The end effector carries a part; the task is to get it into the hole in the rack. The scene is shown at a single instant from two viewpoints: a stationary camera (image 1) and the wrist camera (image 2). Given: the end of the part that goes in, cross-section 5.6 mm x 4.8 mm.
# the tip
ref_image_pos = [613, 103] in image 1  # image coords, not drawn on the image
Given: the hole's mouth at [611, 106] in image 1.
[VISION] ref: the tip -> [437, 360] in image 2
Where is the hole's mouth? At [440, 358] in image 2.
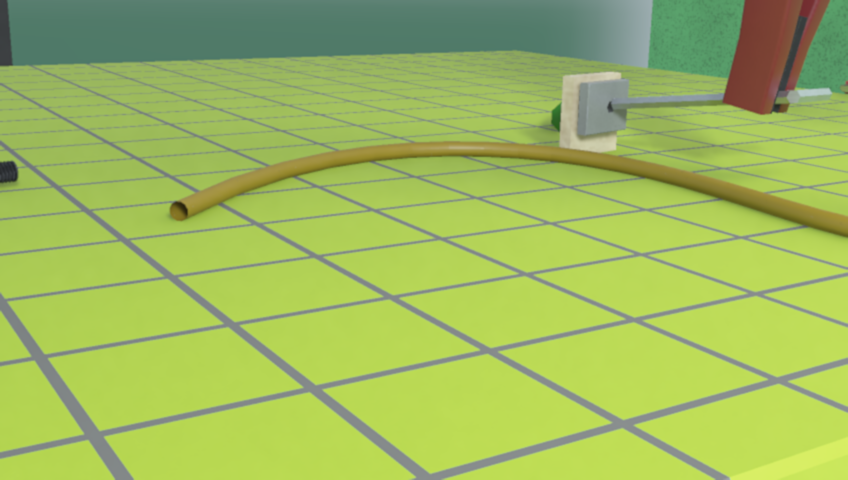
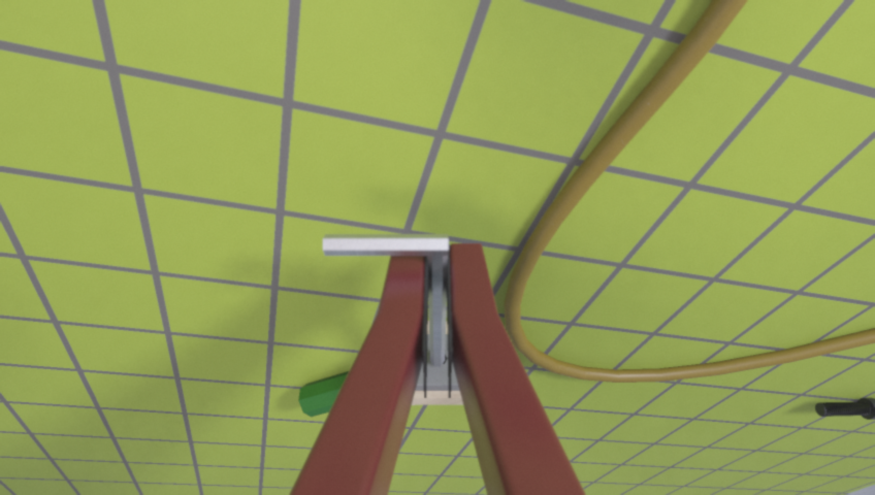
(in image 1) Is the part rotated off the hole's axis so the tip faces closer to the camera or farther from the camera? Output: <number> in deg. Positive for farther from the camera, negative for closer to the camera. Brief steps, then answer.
If it were straight, the part would be seen about 54° from end-on
It's seen about 58° from end-on
Its tail end leans 58 - 54 = 4° farther from the camera, so its tip points closer to the camera
Answer: -4
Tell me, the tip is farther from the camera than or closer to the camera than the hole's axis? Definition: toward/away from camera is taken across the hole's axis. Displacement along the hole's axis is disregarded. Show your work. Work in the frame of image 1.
Image 1: tip at [613, 103], hole at [611, 106]
Image 2: tip at [437, 360], hole at [440, 358]
Let g be the gap along the axis, d the offset away from image 1's camera, and s the offset downward in image 1
s ≈ -1.5 mm
In image 1 it looks 1.0 mm out along the axis: 0.8 g + 0.6 d = 1.0
In image 2 it looks -0.9 mm across the axis (right is positive): -1.0 d - 0.05 s = -0.9
Solving: g = 0.5 mm, d = 1.0 mm
Answer: farther
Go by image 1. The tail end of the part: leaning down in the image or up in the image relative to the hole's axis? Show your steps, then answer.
Tip at [613, 103]
50 mm back along its center line: [718, 99]
If it were straight, that would be at [712, 117]
The difference has a component of 18.3 px up in the image
At about 2.47 px/mm, that's 18.3 / 2.47 = 7.4 mm
Its tail end leans asin(7.4 / 50) = 9° that way, so its tip points down in the image
Answer: up
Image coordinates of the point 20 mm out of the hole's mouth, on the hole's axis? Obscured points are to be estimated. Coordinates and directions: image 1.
[648, 112]
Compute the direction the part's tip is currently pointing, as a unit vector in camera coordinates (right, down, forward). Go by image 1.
[-0.74, -0.06, 0.67]
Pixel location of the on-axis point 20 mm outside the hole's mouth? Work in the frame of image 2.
[445, 331]
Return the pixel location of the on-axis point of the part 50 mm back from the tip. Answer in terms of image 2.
[437, 302]
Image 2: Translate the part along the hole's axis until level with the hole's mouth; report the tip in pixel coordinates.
[437, 361]
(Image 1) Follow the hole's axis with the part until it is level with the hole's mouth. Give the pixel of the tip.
[612, 103]
